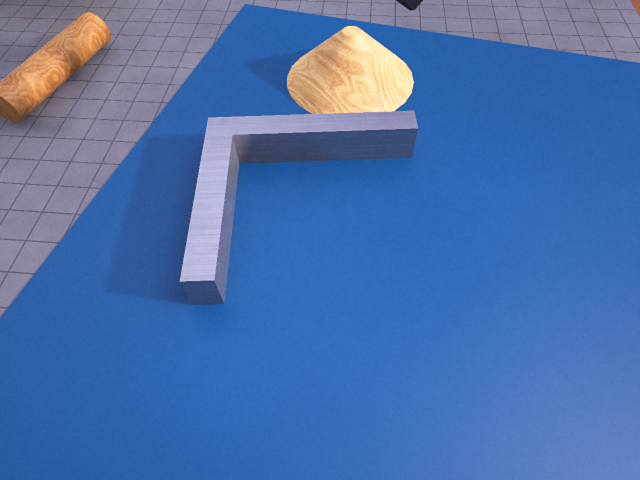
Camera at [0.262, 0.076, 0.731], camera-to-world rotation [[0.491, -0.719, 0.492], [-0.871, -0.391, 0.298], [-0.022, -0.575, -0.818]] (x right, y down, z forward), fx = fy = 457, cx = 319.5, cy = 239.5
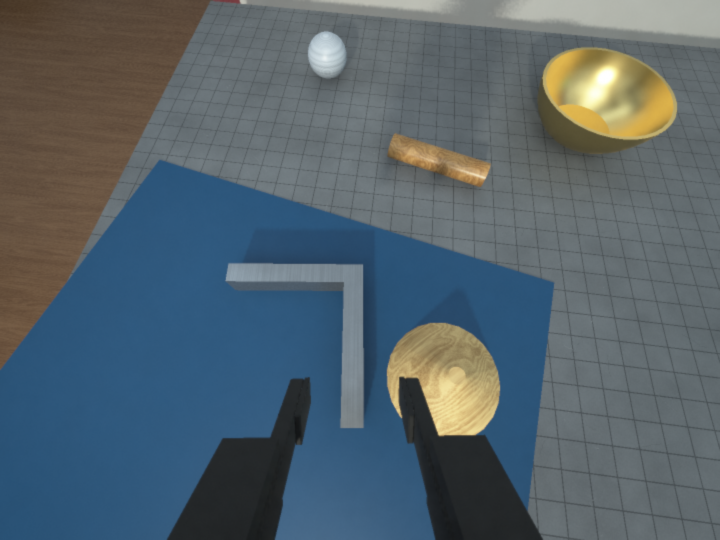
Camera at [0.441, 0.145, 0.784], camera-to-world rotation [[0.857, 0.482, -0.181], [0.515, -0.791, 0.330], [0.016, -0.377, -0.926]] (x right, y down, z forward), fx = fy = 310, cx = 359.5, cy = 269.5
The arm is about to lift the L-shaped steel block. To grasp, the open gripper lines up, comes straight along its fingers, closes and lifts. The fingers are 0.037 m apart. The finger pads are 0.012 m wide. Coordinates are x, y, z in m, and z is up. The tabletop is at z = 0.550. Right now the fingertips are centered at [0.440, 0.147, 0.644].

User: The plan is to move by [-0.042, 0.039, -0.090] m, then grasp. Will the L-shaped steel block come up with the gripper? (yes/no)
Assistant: no

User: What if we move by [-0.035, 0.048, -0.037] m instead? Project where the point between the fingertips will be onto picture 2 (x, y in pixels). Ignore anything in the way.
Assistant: [346, 286]

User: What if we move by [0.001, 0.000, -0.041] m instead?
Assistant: [356, 391]
